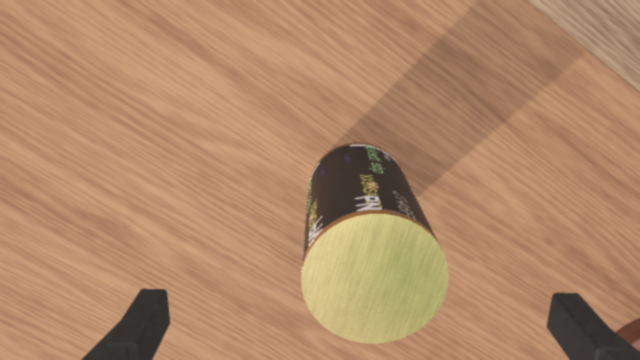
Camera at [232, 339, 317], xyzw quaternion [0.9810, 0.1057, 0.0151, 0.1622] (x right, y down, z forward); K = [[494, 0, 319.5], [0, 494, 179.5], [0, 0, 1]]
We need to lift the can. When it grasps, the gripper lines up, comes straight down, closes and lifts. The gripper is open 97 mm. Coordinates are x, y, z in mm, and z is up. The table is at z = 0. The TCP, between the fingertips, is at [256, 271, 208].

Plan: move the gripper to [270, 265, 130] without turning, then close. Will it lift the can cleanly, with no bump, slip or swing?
No.
